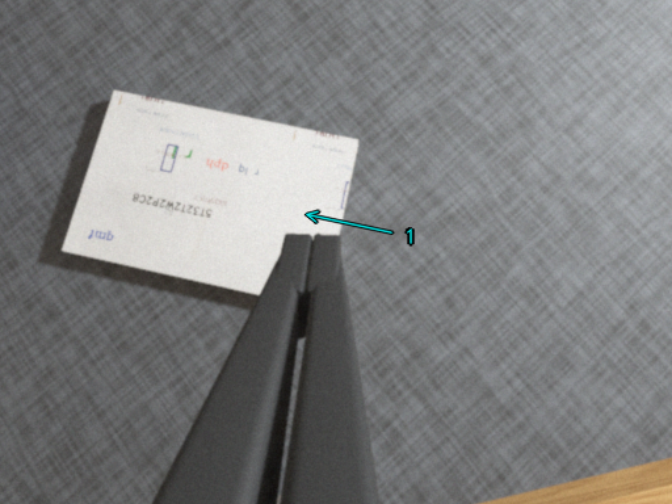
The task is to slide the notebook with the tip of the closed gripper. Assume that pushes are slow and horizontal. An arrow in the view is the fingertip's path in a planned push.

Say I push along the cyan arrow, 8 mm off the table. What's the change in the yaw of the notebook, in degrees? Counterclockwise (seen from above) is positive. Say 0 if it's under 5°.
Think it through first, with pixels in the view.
The push goes from (391, 232) to (307, 214).
In the view, it goes mostly left.
The center of mass is at (216, 195).
The push's line passes through the center of mass.
Pushing left, through the center of mass, slides it with almost no turn.
Answer: 0
